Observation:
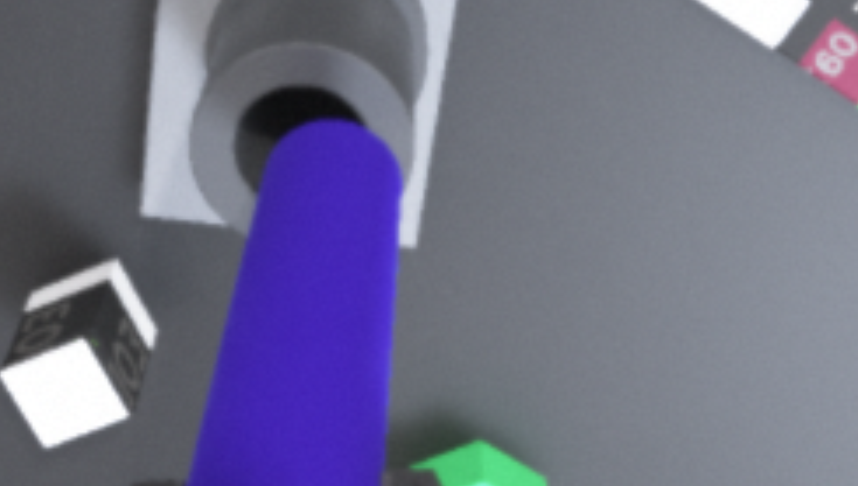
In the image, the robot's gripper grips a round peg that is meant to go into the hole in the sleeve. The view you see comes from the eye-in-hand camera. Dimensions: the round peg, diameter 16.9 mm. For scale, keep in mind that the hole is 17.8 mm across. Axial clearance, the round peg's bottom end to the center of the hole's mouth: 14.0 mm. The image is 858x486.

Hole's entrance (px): (301, 150)
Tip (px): (333, 184)
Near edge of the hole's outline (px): (309, 87)
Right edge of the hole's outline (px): (368, 159)
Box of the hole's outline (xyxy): [233, 86, 369, 212]
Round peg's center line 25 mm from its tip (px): (317, 281)
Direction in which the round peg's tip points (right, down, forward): [-0.09, -0.50, 0.86]
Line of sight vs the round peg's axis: 24.9°
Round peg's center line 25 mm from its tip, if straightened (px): (323, 281)
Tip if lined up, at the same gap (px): (294, 196)
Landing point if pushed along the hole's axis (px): (337, 139)

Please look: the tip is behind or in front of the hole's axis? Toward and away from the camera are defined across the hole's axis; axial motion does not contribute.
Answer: In front

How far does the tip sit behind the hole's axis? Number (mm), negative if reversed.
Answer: -2

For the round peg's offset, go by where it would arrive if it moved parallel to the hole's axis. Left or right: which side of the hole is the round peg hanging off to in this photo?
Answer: right

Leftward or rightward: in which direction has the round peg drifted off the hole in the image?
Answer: Rightward

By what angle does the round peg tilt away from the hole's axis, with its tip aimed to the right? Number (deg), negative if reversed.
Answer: +1.5
